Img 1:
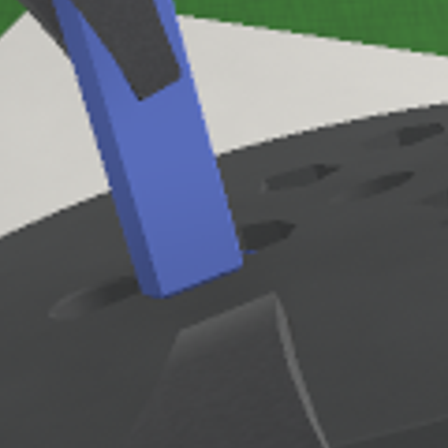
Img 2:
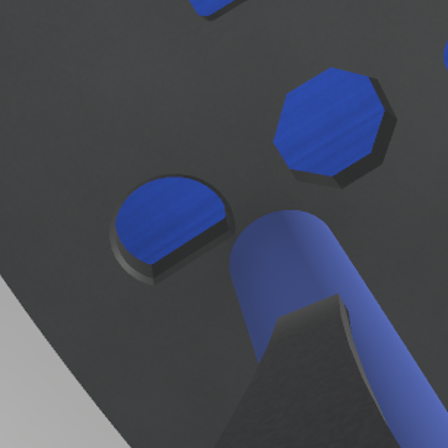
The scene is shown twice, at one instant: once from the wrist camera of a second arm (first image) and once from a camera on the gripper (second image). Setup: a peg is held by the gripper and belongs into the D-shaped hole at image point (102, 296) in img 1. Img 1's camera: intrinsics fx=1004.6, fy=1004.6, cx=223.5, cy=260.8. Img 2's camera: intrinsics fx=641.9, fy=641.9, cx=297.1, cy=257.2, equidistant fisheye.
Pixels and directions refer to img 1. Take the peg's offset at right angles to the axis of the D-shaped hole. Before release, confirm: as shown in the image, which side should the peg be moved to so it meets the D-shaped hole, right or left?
Left
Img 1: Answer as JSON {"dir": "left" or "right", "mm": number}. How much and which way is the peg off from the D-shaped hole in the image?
{"dir": "right", "mm": 19.7}
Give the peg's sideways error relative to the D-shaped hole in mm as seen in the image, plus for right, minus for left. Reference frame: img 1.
+19.7 mm
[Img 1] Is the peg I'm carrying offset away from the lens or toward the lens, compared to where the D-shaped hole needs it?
It's offset toward the lens.
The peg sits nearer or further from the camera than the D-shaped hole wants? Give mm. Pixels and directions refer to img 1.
Nearer, 11.6 mm.
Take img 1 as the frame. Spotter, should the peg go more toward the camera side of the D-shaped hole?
No
